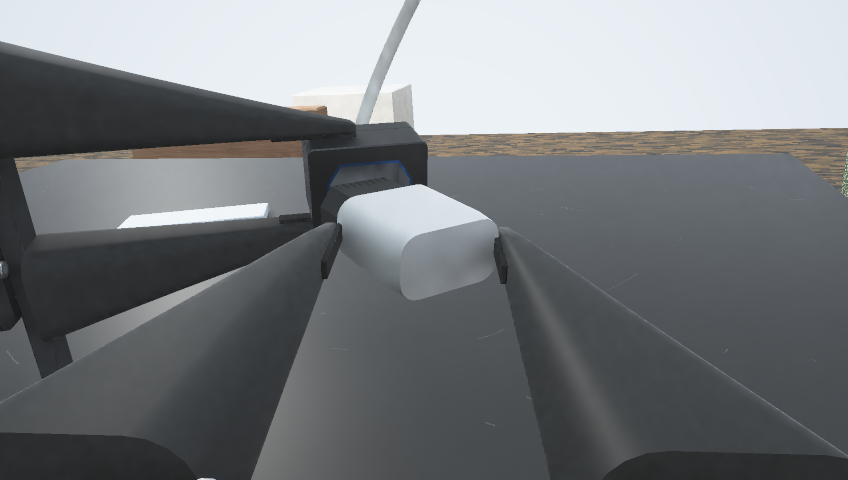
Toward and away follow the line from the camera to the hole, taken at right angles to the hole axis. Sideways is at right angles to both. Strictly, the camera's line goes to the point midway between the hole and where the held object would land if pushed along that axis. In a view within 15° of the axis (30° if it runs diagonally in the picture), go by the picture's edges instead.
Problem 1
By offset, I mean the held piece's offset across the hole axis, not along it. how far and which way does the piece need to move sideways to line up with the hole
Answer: 5 mm right
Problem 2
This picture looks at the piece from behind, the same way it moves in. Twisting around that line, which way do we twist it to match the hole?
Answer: Counterclockwise.
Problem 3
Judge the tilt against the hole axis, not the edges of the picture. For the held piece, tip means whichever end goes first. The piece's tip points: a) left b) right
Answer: a
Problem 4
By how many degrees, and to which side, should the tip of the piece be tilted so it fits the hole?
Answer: 18° to the right
